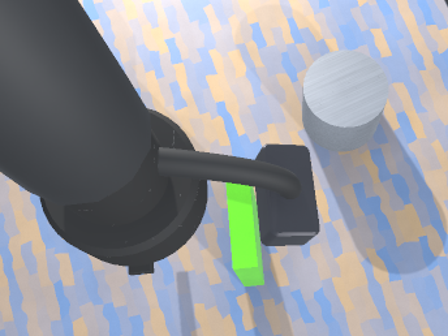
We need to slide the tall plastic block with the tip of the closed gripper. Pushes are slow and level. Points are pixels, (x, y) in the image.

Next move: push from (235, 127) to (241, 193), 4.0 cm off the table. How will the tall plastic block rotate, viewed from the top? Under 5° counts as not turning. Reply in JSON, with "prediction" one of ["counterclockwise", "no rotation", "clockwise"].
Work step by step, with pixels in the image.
In the image, it goes mostly down.
The center of mass is at (246, 232).
The push's line passes through the center of mass.
Pushing down, through the center of mass, slides it with almost no turn.
Answer: {"prediction": "no rotation"}
